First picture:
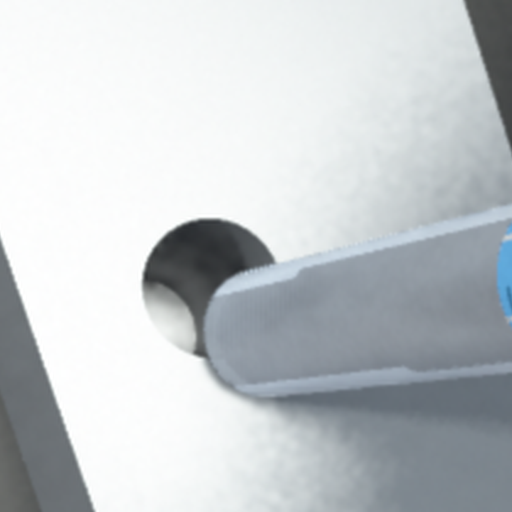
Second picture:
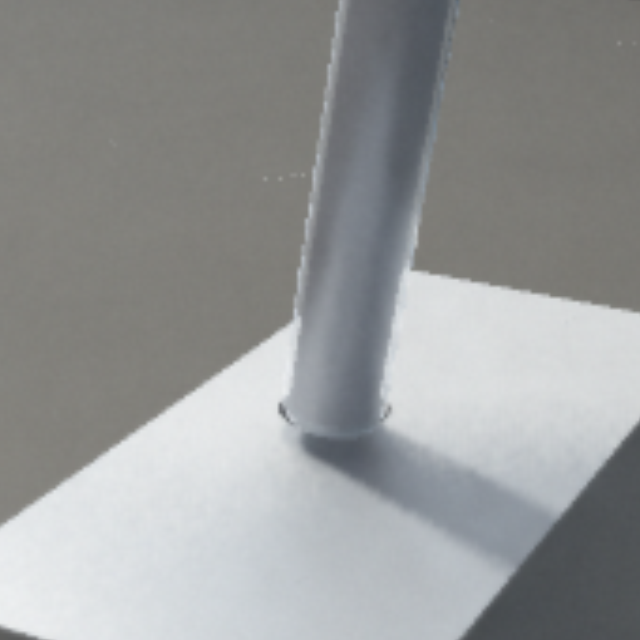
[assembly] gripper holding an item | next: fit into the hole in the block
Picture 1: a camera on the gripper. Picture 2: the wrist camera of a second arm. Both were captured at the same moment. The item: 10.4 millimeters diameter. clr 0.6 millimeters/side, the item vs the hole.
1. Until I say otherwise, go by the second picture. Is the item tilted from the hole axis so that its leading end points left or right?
Left
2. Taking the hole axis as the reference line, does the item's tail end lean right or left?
Right
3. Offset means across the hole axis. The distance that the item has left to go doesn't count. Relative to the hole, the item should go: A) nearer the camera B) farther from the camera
B
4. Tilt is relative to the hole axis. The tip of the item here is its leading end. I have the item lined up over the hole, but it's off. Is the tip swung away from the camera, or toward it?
Away from the camera.
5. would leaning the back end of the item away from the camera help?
yes
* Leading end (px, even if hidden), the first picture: (259, 333)
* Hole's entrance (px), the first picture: (212, 288)
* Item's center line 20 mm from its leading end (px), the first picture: (363, 315)
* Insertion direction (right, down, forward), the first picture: [-0.32, 0.01, 0.95]
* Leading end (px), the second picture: (332, 412)
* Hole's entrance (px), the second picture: (334, 408)
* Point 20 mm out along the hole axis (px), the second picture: (337, 223)
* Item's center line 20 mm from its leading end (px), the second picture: (360, 235)
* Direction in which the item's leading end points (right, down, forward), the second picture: [-0.14, 0.87, 0.48]
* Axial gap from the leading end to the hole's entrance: 2.0 mm
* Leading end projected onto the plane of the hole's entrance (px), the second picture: (331, 430)
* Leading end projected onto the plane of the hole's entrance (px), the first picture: (255, 335)
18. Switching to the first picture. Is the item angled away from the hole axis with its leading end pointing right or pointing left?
Left
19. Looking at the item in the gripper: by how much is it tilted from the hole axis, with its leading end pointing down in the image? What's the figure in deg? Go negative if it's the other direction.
-1
